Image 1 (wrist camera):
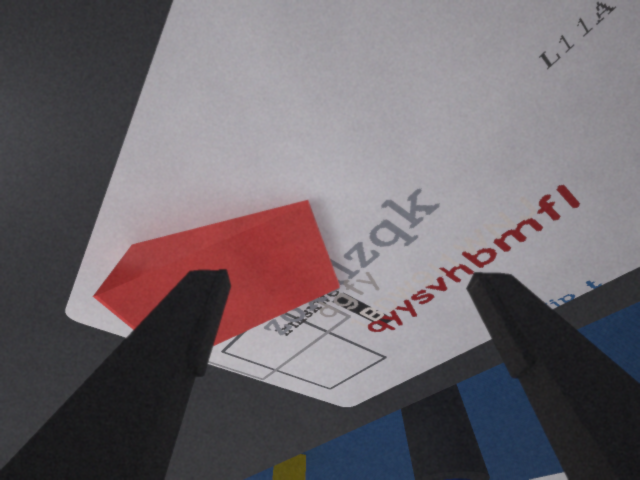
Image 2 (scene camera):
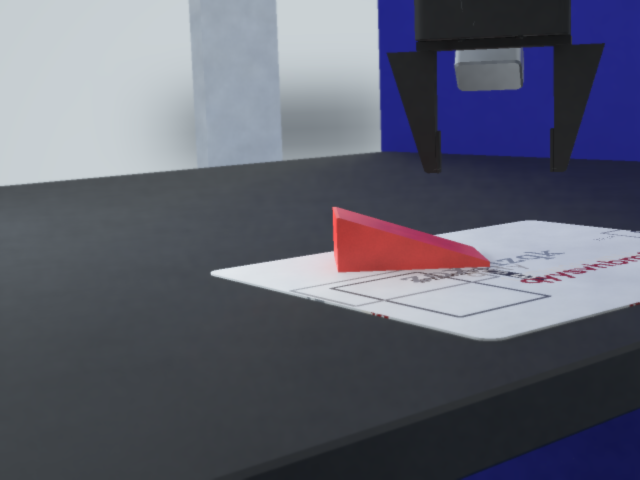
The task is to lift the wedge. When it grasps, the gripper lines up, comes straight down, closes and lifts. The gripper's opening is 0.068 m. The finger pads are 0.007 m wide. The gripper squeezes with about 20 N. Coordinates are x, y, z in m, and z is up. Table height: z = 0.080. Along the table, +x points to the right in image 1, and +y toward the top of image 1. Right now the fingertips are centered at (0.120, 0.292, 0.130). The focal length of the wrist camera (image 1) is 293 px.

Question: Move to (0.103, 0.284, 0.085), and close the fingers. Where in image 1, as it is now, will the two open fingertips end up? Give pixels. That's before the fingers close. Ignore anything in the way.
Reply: (217, 209) and (380, 211)

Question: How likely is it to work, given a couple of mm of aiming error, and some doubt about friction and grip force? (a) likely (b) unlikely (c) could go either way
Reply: b

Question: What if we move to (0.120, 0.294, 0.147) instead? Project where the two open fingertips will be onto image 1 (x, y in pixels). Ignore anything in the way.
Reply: (209, 325) and (502, 328)

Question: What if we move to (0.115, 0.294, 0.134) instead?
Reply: (205, 280) and (459, 283)

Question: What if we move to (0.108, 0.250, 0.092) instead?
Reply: (240, 279) and (383, 280)

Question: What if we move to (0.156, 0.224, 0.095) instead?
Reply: (339, 317) and (469, 318)

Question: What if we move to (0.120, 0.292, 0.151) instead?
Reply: (208, 344) and (505, 346)

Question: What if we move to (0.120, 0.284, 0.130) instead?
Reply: (234, 294) and (461, 296)

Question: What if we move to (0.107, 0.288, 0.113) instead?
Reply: (203, 248) and (406, 251)
